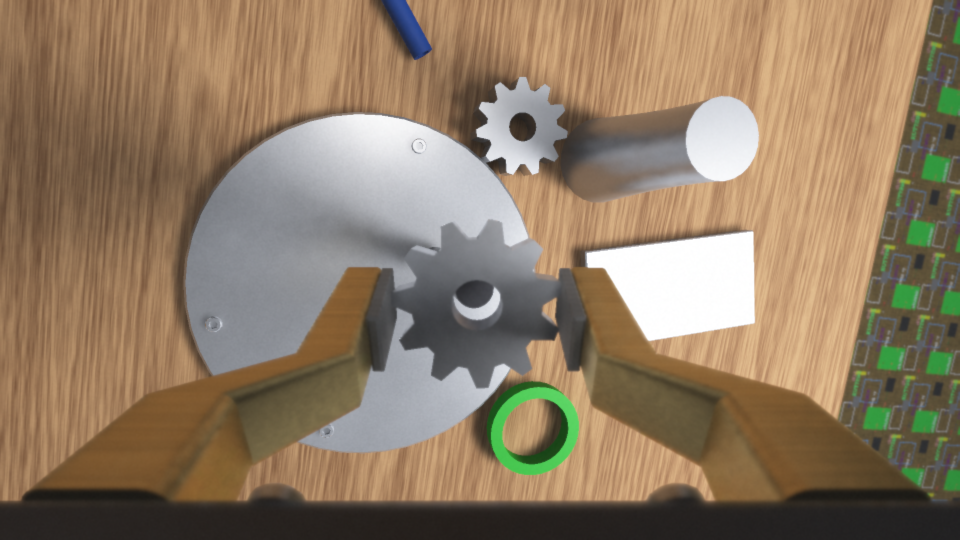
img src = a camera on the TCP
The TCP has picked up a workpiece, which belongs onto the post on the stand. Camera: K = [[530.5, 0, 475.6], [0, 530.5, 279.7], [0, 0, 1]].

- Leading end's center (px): [476, 296]
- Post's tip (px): [474, 289]
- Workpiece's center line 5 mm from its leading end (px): [476, 301]
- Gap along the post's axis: 11.1 mm
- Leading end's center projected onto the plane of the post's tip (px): [465, 288]
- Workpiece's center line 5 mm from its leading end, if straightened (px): [482, 301]
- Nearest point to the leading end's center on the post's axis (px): [486, 297]
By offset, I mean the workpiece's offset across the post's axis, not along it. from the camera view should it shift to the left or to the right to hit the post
to the right
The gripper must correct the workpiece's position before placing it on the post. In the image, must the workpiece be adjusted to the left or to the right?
To the right
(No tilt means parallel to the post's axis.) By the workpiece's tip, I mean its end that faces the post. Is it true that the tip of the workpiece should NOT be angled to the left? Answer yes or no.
no
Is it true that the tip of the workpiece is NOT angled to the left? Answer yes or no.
yes
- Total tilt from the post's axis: 12°
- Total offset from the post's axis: 2.0 mm
